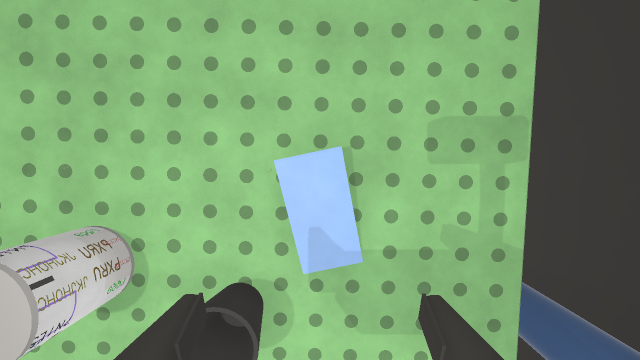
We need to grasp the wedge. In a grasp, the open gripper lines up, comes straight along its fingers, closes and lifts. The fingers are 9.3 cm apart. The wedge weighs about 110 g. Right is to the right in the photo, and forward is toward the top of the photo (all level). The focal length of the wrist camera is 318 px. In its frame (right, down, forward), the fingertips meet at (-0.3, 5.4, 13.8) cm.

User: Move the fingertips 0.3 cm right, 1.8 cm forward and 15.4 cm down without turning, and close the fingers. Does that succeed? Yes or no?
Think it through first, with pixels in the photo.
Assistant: Open fingertips: (269, 210) and (371, 210)
Their height above the table: 1.5 cm
Way in: clear.
The fingers overlap it by 0.6 cm from their tips.
Width at the pads: 6.2 cm
Once gripped, the pads press on it about 10° from head-on.
Weight: about 110 g
Center of mass: (317, 196)
The pads can hold that.
Answer: Yes

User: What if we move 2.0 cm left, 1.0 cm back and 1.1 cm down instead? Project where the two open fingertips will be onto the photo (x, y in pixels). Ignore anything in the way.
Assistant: (172, 314) and (370, 315)

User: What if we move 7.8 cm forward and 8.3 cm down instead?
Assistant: (247, 137) and (384, 138)

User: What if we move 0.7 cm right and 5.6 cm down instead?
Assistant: (250, 263) and (402, 264)

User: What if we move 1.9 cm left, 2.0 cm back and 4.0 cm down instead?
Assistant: (198, 307) and (363, 307)

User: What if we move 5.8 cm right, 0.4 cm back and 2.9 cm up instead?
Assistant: (342, 353) and (614, 355)

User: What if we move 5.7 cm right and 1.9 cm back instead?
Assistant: (335, 346) and (549, 347)

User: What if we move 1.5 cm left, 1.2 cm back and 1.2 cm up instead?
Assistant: (157, 346) and (391, 347)
